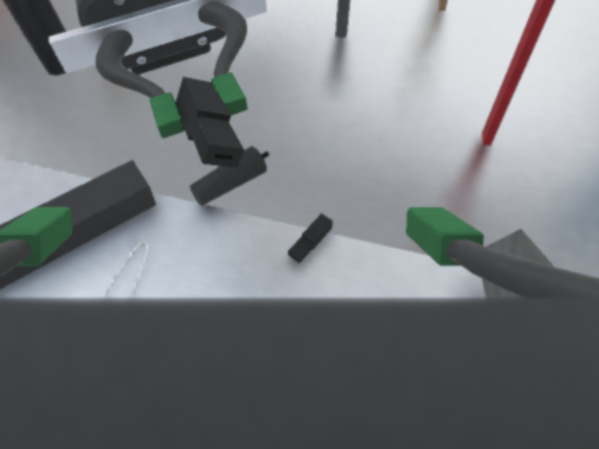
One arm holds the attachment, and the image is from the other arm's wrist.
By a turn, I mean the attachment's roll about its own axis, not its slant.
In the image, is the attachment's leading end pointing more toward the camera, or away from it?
toward

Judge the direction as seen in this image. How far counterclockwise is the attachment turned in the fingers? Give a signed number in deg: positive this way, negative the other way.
-31
